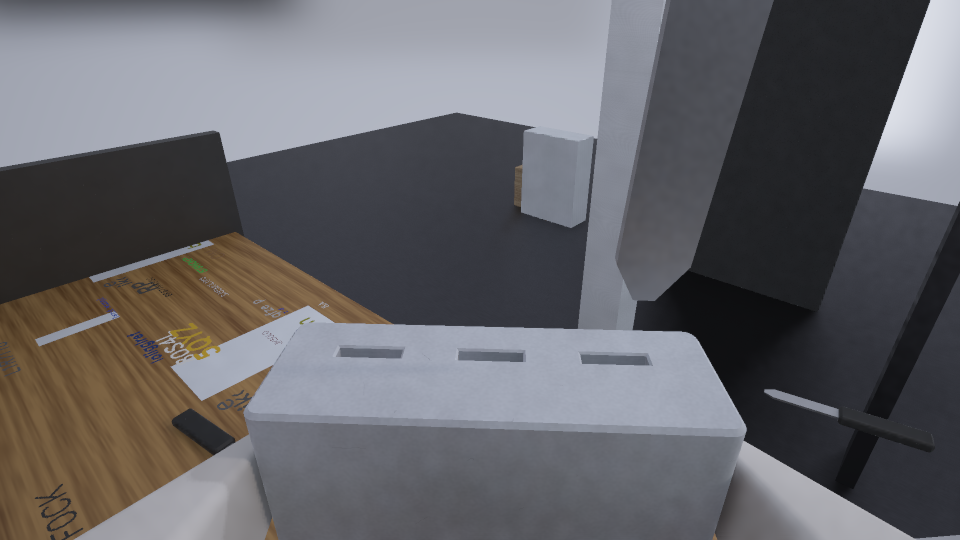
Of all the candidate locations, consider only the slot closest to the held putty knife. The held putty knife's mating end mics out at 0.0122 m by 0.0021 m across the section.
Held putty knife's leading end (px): [643, 298]
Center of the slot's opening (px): [614, 358]
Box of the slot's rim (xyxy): [580, 352, 650, 364]
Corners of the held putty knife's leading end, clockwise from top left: [631, 296], [653, 297], [654, 301], [632, 300]
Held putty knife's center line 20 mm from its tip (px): [668, 199]
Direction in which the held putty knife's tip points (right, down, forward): [-0.01, 0.80, 0.60]
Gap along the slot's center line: 17.2 mm
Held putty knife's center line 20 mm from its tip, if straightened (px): [660, 191]
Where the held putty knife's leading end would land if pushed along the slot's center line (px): [630, 375]
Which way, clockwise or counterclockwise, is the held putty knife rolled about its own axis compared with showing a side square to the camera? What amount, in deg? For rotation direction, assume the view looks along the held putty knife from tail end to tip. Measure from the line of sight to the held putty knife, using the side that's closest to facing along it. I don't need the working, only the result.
20° counterclockwise
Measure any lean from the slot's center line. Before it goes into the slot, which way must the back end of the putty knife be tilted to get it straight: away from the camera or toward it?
The back end must be tilted 9° away from the camera.
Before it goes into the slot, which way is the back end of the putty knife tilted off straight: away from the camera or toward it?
The back end is tilted 9° toward the camera.
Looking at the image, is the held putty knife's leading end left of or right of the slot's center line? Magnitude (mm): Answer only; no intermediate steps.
3.5 mm right
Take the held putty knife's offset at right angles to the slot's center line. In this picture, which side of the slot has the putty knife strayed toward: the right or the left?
It has strayed toward the right.
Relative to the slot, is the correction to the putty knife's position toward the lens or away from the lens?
Away from the lens
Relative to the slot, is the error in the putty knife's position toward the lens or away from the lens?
Toward the lens
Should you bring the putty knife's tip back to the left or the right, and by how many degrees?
The right, 4°
